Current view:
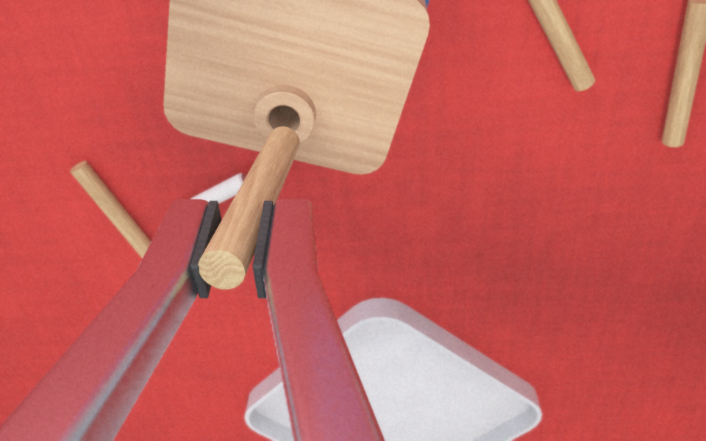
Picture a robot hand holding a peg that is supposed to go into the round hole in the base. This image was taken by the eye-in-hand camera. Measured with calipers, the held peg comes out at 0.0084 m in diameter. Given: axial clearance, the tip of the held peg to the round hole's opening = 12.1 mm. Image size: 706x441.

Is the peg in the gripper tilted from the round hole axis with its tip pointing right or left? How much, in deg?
5 degrees right

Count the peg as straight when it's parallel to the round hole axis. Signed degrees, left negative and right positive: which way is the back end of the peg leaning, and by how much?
-5°

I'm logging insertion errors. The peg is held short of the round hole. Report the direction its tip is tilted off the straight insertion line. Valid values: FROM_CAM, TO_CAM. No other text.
FROM_CAM

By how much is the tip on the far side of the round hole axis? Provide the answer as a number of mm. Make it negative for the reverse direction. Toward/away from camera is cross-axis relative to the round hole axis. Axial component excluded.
-0.7
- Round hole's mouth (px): (284, 120)
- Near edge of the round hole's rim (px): (287, 106)
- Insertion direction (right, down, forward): [0.03, -0.61, 0.79]
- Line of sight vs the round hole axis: 29 degrees
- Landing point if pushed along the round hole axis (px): (289, 120)
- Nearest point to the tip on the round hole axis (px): (278, 142)
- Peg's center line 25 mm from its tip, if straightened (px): (270, 194)
